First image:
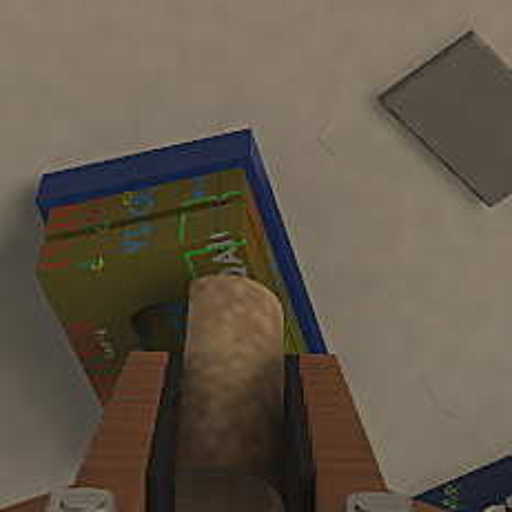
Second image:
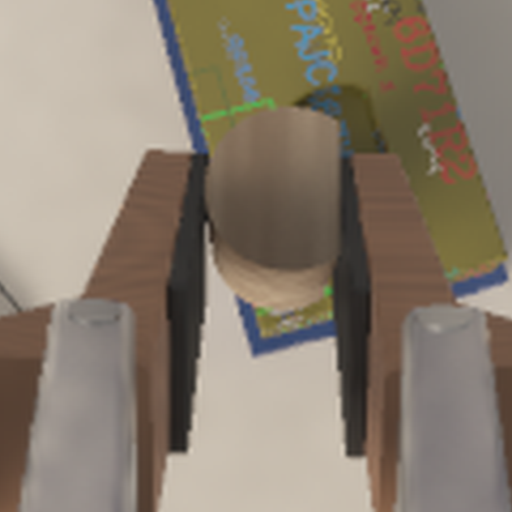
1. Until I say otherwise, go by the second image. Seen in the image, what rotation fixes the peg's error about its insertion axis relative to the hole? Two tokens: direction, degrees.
anticlockwise 17
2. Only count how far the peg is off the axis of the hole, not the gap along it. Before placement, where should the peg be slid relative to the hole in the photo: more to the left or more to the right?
It should be slid more to the right.
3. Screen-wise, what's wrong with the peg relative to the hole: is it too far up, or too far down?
It's too far down on the screen.
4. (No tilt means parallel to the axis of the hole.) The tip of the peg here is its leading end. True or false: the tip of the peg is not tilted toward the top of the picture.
True
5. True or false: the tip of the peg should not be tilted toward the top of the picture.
False
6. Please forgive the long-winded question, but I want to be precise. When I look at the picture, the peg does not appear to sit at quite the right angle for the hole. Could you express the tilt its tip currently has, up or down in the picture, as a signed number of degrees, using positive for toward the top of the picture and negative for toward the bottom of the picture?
-2°
